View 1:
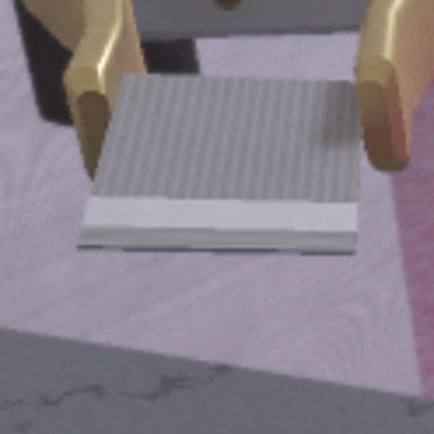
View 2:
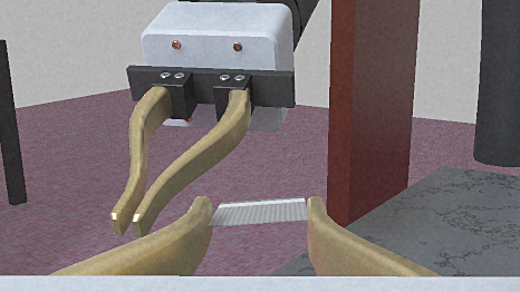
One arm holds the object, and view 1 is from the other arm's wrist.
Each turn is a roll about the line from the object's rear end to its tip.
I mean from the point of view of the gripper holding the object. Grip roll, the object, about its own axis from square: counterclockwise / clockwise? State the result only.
counterclockwise

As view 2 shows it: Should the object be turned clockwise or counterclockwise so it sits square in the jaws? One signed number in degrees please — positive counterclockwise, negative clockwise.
-4

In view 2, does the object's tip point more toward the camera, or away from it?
away
